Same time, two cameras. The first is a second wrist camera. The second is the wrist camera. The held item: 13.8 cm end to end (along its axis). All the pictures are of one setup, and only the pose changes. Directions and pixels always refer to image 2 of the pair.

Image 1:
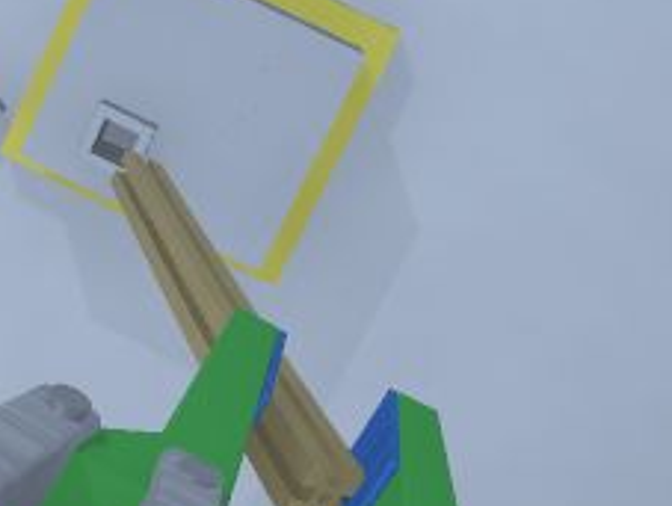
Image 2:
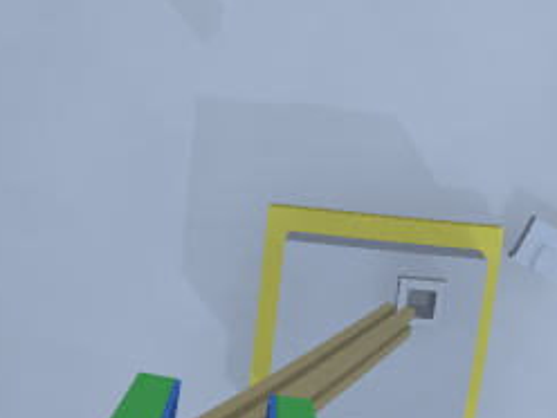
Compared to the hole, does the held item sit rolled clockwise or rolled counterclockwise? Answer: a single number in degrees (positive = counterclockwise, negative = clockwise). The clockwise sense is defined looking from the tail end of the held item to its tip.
-3
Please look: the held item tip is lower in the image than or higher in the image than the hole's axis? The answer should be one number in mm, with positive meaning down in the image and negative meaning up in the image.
-0.1
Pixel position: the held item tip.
(398, 319)
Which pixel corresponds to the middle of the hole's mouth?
(420, 304)

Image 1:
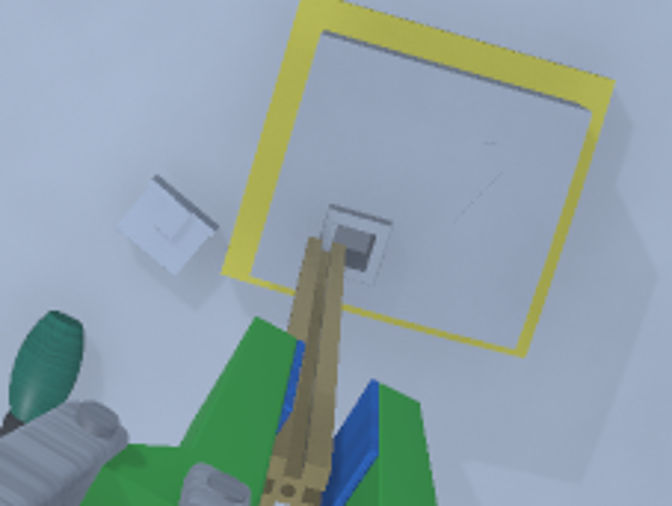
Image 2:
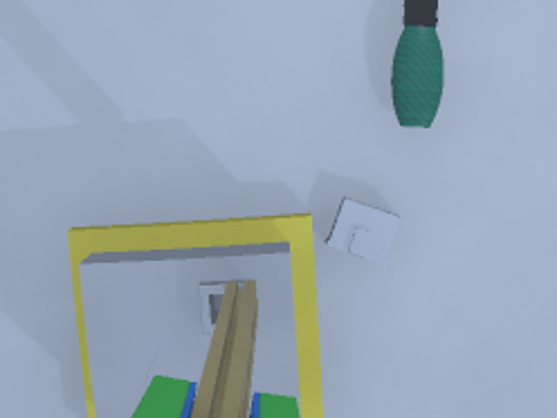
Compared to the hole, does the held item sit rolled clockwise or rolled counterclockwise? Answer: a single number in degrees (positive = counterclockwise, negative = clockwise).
2
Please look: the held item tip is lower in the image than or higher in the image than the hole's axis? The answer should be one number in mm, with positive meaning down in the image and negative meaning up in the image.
-5.2
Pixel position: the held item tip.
(242, 294)
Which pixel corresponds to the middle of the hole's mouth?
(225, 308)

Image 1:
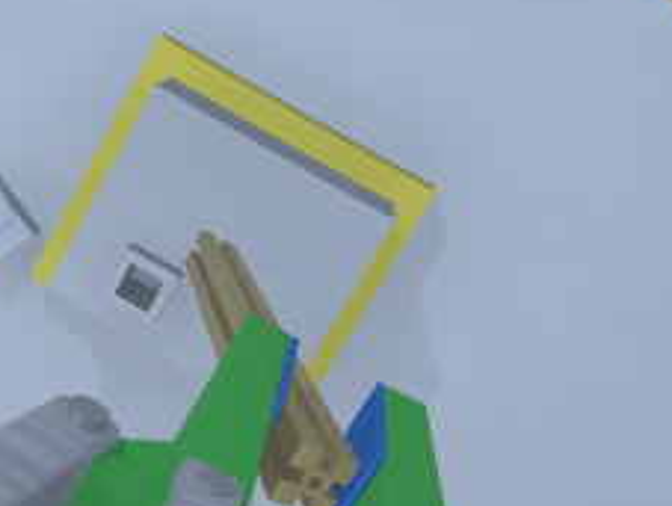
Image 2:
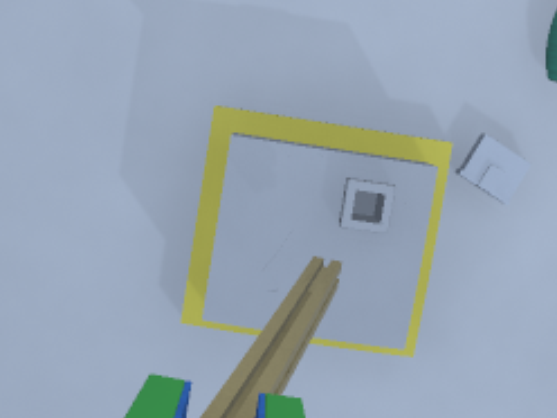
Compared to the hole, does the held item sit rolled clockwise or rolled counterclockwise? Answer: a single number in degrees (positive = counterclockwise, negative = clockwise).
0
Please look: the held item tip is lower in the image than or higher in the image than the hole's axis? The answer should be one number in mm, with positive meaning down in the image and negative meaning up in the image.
20.9
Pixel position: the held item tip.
(325, 272)
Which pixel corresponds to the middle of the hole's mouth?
(368, 207)
